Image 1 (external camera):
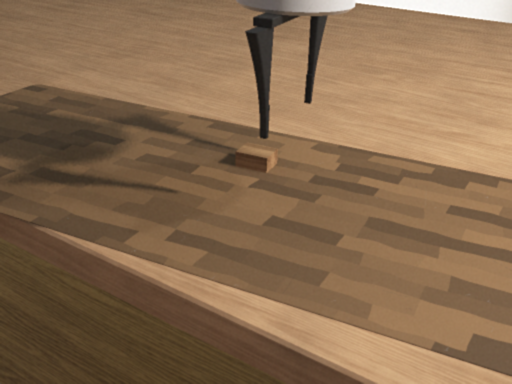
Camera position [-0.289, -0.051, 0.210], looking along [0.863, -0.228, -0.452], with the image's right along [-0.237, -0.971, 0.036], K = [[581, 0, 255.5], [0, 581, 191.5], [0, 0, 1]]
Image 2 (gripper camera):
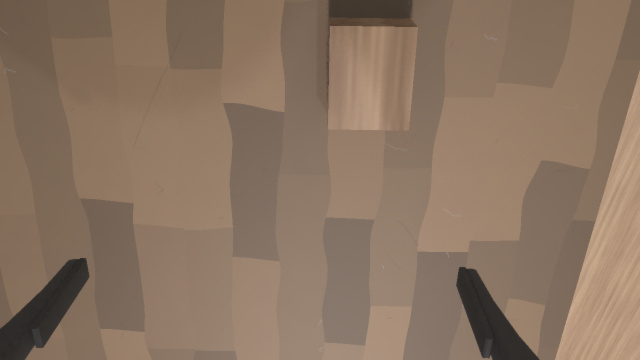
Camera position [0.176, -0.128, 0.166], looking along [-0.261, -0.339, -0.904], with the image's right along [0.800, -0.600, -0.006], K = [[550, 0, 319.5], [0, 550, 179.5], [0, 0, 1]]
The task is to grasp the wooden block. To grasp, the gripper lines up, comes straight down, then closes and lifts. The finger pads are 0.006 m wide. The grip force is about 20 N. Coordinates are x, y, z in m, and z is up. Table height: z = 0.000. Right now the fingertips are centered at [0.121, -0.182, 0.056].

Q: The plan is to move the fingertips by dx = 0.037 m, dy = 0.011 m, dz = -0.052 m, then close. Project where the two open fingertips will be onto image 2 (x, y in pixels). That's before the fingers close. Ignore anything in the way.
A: [214, 82] and [506, 89]

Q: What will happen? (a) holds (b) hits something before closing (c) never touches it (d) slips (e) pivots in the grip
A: a

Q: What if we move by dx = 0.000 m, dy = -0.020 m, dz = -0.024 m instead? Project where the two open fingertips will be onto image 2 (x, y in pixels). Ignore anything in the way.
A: [170, 265] and [474, 273]

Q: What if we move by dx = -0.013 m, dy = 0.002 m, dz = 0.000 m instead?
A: [45, 287] and [406, 296]

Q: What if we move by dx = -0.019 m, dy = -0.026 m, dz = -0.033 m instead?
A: [149, 293] and [426, 299]

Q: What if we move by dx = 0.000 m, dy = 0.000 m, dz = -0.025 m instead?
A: [123, 215] and [437, 223]

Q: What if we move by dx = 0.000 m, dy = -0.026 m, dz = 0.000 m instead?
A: [164, 335] and [509, 343]

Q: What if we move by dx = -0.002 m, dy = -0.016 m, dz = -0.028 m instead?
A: [161, 253] and [459, 260]
